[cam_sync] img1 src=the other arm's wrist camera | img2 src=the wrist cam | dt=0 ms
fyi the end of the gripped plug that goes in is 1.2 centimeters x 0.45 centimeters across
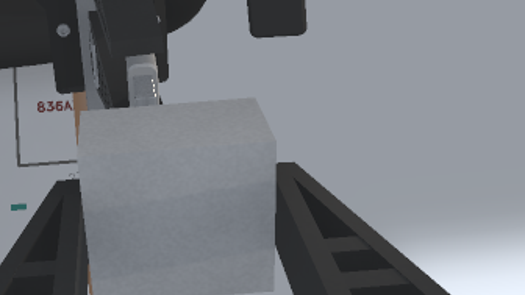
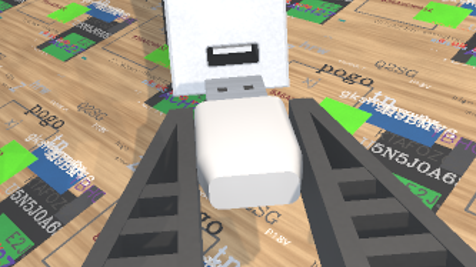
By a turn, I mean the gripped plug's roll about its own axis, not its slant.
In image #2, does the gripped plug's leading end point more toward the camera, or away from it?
Away
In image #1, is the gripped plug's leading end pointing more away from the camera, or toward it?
Toward
